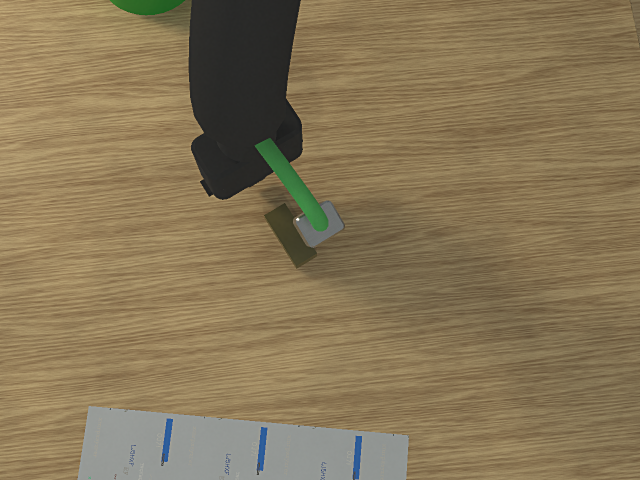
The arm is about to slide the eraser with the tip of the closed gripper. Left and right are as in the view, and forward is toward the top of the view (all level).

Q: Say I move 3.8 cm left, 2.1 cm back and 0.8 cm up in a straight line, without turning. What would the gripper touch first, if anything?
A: Nothing
